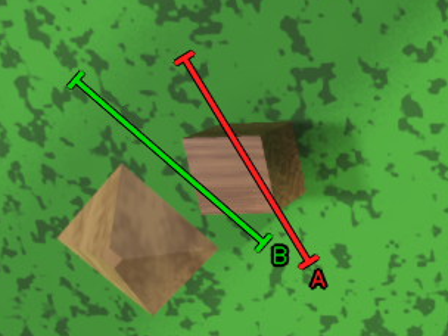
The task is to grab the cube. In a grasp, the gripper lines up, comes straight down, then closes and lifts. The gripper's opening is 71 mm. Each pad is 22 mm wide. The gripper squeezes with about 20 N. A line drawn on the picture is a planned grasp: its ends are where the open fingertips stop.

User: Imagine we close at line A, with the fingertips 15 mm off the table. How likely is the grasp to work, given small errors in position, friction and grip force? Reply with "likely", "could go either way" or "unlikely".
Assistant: likely
